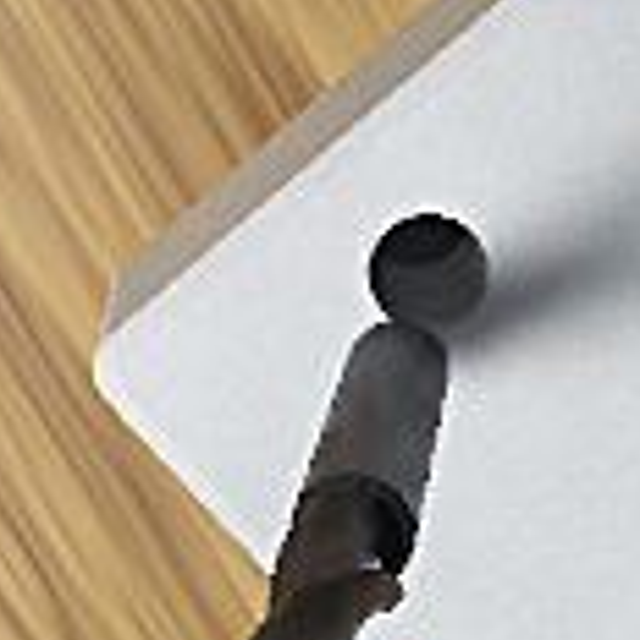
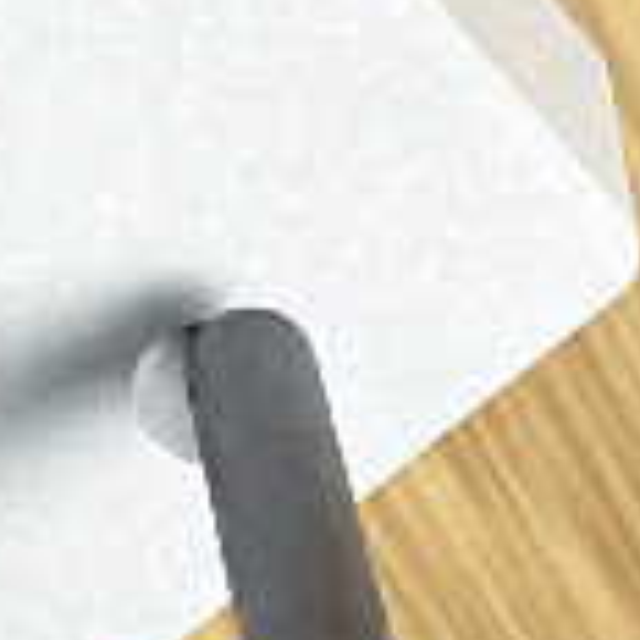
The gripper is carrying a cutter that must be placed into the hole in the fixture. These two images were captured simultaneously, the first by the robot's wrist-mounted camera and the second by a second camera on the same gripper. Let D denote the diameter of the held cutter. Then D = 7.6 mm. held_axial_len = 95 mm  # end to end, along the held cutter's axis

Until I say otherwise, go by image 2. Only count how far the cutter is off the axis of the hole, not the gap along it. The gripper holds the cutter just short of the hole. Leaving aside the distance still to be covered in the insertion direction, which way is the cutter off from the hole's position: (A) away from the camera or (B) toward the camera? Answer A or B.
B
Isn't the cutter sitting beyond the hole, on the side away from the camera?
No
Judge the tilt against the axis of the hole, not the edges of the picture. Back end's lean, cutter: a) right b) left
a
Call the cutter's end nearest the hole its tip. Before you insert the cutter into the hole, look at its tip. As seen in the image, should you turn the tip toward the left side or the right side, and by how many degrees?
The right side, 6 degrees
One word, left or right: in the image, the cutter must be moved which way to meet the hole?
left
